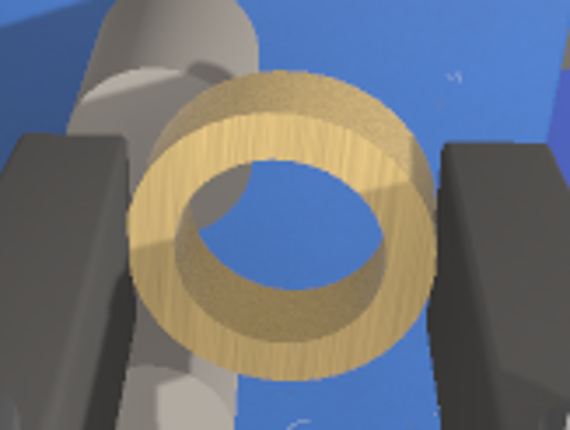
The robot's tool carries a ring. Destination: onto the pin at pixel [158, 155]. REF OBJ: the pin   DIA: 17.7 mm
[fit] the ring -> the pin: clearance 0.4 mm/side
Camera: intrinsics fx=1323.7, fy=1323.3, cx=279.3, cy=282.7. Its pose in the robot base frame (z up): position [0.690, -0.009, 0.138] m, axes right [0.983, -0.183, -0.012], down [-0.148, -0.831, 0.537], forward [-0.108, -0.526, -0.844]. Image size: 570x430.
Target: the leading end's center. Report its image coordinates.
(289, 205)

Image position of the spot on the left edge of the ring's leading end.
(145, 183)

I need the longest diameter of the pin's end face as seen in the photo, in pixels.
189 px

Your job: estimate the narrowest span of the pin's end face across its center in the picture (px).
166 px

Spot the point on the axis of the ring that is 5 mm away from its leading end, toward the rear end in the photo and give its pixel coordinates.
(283, 232)

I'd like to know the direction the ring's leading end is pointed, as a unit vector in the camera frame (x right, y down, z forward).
[0.10, -0.53, 0.84]

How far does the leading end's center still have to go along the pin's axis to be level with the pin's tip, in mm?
4 mm

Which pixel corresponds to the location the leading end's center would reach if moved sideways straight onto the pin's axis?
(154, 177)

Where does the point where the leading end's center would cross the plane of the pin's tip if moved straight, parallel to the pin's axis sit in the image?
(289, 182)

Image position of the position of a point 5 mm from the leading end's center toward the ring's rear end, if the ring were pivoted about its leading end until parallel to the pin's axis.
(289, 232)

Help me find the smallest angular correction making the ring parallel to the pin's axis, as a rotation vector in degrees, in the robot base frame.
[1, 5, 0]

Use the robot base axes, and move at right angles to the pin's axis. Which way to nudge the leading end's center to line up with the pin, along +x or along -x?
-x

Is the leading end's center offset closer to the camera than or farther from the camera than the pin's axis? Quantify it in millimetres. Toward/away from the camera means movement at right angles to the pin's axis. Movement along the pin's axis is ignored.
Farther, 1 mm

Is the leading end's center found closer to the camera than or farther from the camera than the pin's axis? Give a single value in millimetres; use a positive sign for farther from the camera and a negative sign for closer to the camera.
1

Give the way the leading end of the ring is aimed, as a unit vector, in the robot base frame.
[0.09, -0.02, -1.00]

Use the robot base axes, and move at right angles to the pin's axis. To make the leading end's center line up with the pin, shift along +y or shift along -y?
+y
